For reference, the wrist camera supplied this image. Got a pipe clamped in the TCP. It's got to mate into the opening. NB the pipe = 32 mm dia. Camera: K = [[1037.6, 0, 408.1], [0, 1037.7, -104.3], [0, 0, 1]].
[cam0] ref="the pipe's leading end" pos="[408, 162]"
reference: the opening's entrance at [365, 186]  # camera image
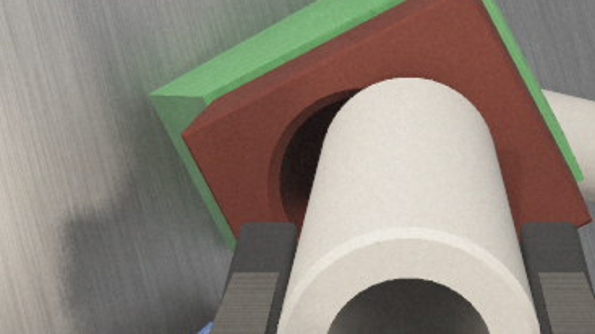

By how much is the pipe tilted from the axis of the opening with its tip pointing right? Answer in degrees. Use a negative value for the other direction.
-2.4

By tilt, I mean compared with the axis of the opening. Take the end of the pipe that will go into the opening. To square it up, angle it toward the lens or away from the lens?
Away from the lens

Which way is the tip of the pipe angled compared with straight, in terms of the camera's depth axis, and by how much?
Toward the camera, 2.9°

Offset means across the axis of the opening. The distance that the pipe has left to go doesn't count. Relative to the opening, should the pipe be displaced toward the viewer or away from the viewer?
Away from the viewer
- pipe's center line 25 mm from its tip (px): [408, 217]
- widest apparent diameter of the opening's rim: 177 px
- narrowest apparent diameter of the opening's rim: 173 px
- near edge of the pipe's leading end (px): [423, 78]
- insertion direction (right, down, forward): [0.03, -0.03, 1.00]
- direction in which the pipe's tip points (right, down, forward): [0.00, -0.09, 1.00]
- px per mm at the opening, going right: 5.3

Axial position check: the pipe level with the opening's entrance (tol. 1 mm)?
no
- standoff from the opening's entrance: 4 mm
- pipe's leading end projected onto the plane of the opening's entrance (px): [409, 156]
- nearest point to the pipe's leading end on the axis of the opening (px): [363, 193]
